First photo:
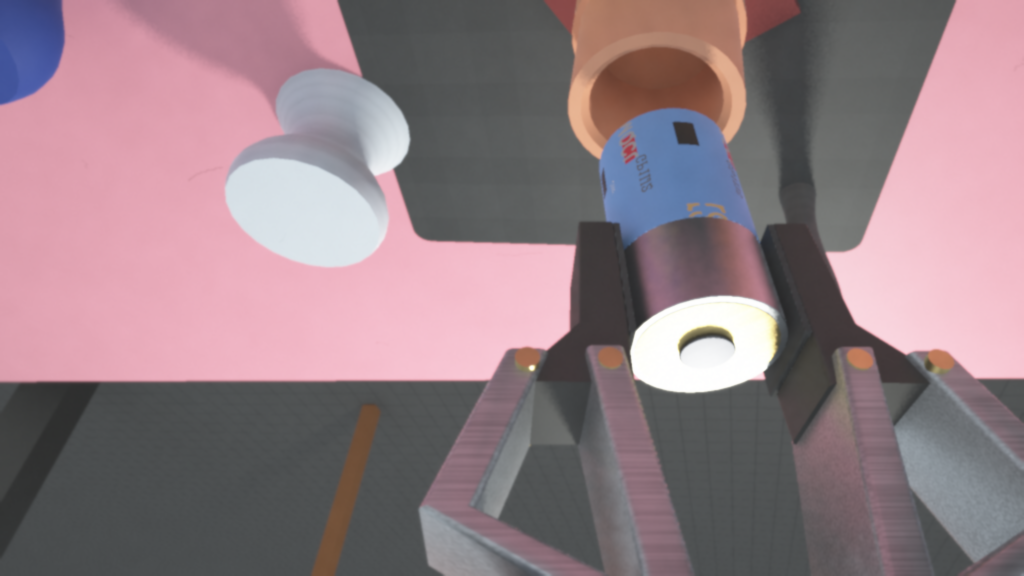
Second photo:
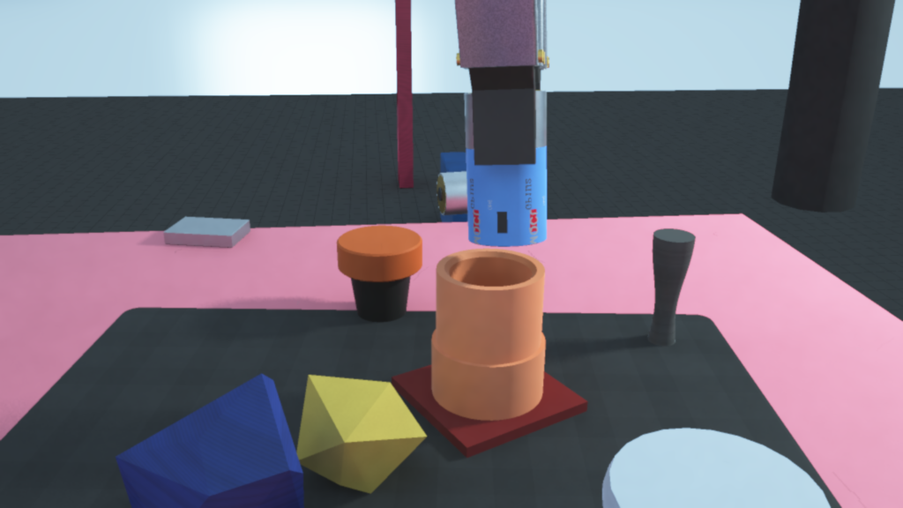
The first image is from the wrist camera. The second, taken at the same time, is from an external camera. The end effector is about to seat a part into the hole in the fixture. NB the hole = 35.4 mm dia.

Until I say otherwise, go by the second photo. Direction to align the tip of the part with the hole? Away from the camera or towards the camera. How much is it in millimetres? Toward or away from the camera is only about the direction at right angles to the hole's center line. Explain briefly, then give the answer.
The second photo: leading end at [507, 239], hole at [490, 267]
The first photo: leading end at [662, 160], hole at [654, 109]
Let g be the gap along the axis, d the offset away from the second photo's camera, and s the offset to the right in the second photo
s ≈ 6.8 mm
In the second photo it looks 12.3 mm out along the axis: 0.92 g + 0.38 d = 12.3
In the first photo it looks 2.3 mm across the axis (right is positive): 1.0 d - 0.07 s = 2.3
Solving: g = 12.2 mm, d = 2.8 mm
=> towards, 2.8 mm
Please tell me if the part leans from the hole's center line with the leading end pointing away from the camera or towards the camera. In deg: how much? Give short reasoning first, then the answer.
Leading end at [507, 239]
30 mm back along its center line: [506, 168]
If it were straight, that would be at [510, 170]
The difference has a component of 3.0 px away from the camera
At about 0.63 px/mm, that's 3.0 / 0.63 = 4.8 mm
Its rear end leans asin(4.8 / 30) = 9° that way, so its leading end points towards the camera
=> towards, 9°
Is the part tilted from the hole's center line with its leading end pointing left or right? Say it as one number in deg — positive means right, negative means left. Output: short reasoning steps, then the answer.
Leading end at [507, 239]
30 mm back along its center line: [506, 168]
If it were straight, that would be at [510, 170]
The difference has a component of 3.7 px left
At about 2.44 px/mm, that's 3.7 / 2.44 = 1.5 mm
Its rear end leans asin(1.5 / 30) = 3° that way, so its leading end points right
=> 3
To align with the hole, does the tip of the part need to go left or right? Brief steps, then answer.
Leading end at [507, 239], hole at [490, 267]
Gap along the axis ≈ 12.2 mm
Pushed straight in, it lands at [506, 265]
Its miss has a component of 15.9 px right
Scale that way ≈ 2.35 px/mm
Offset = 15.9 / 2.35 = 6.8 mm
=> left
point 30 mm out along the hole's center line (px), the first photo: [652, 188]
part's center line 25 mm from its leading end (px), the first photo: [677, 227]
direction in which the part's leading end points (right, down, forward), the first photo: [-0.01, -0.75, 0.66]
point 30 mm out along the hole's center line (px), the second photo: [492, 200]
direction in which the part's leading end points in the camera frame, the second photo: [0.03, 0.98, 0.21]
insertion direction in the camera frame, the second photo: [-0.01, 0.93, 0.37]
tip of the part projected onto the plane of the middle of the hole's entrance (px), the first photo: [662, 130]
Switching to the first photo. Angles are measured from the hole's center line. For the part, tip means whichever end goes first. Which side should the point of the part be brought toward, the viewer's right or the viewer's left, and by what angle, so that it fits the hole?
The viewer's right, 9°
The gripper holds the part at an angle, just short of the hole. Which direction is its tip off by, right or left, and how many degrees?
Left, 9 degrees
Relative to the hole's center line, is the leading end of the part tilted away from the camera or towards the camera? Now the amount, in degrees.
away, 2°
